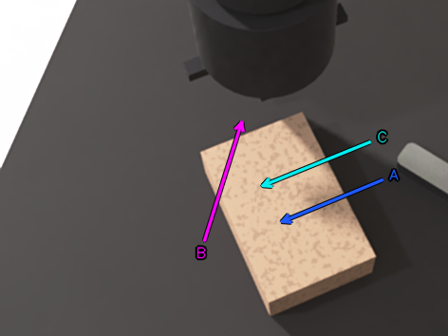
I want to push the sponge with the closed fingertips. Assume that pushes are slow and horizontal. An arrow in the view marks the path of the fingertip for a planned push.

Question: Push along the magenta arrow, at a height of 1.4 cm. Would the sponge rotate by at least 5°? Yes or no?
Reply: Yes
